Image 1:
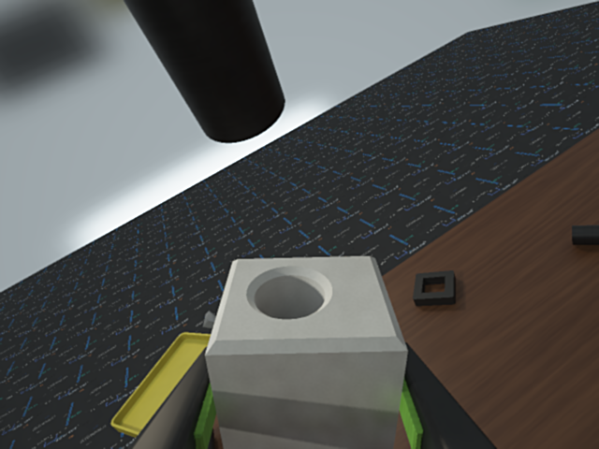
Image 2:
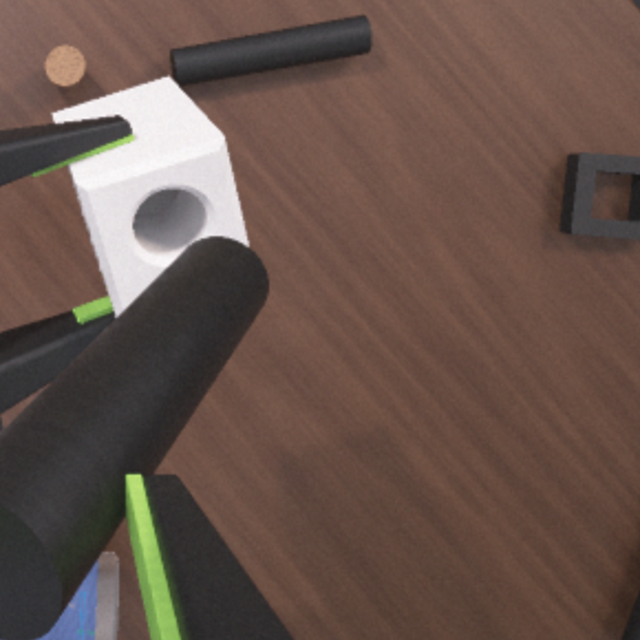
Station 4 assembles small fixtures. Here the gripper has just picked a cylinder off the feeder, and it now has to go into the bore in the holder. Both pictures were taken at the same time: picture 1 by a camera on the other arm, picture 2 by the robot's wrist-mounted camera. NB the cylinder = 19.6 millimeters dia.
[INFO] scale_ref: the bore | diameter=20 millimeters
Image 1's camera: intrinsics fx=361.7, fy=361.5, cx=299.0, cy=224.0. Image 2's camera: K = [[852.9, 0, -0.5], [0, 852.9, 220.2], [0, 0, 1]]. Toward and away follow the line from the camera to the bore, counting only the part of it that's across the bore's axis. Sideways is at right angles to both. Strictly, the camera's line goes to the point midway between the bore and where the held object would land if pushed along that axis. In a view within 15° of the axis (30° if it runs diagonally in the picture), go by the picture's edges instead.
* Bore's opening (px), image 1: [289, 289]
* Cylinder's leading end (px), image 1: [242, 111]
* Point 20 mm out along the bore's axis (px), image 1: [286, 226]
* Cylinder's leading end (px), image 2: [221, 280]
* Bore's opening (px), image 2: [171, 226]
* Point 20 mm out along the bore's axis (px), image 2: [190, 259]
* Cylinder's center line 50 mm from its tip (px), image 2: [132, 388]
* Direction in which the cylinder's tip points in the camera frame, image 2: [0.50, -0.29, 0.82]
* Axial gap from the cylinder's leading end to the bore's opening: 48.2 mm
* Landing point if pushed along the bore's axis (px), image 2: [169, 196]
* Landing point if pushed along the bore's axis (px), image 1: [259, 287]

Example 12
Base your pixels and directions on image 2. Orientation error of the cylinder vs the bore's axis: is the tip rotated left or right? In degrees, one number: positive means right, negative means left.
25

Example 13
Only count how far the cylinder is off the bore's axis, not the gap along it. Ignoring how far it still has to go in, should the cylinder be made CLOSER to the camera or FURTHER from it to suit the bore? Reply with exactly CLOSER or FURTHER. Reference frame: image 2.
FURTHER

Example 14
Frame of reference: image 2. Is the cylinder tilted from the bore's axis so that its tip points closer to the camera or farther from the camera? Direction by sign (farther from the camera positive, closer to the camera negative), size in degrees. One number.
21

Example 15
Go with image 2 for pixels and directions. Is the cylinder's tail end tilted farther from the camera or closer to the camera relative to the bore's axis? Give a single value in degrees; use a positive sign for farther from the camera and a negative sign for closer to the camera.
-21
